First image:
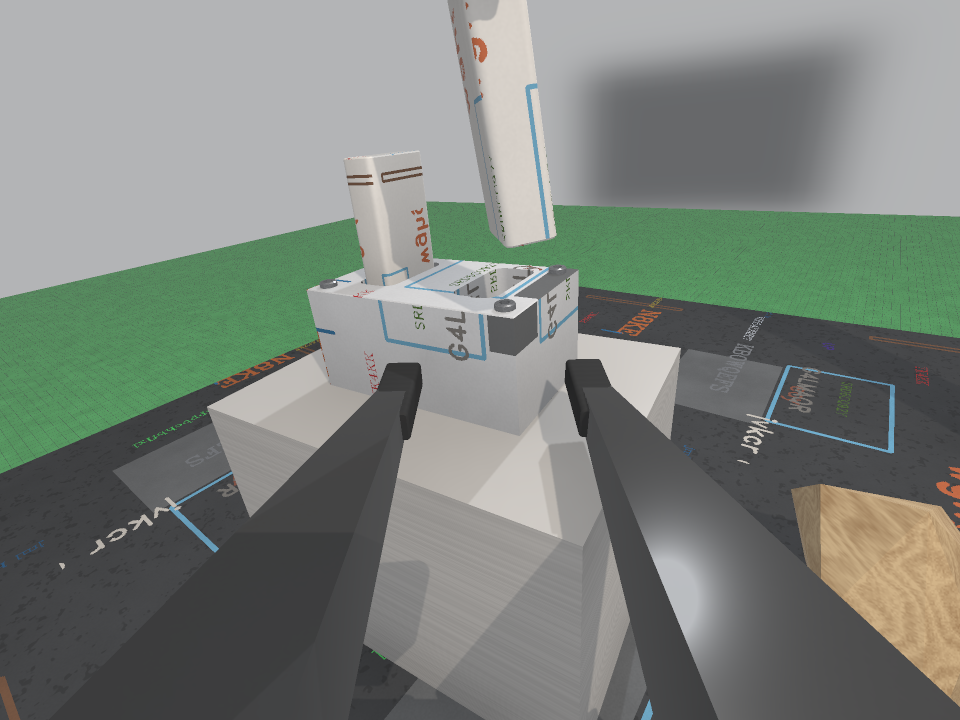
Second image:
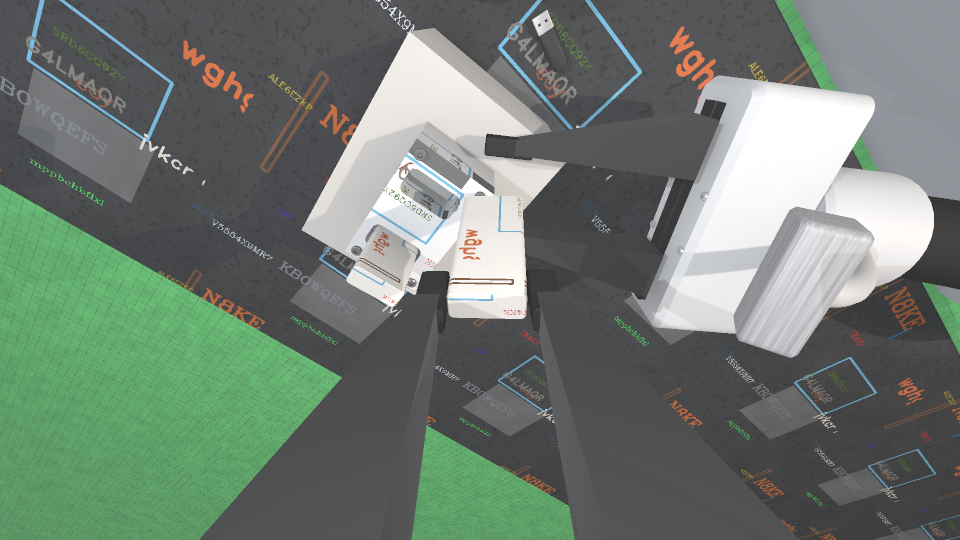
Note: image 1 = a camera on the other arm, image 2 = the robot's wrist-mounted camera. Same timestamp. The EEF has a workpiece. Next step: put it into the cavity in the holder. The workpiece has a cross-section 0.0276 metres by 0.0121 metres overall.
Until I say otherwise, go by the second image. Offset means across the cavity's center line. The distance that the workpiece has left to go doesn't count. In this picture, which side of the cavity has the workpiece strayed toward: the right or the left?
It has strayed toward the right.
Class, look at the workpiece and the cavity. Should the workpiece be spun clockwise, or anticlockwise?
clockwise
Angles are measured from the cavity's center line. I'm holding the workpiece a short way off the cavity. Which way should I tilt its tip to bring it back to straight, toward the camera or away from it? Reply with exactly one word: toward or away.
away
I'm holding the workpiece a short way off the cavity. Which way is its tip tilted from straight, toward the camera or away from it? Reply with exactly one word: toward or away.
toward
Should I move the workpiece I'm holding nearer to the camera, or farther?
I should move it farther.
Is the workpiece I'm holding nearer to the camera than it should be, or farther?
It's nearer than it should be.
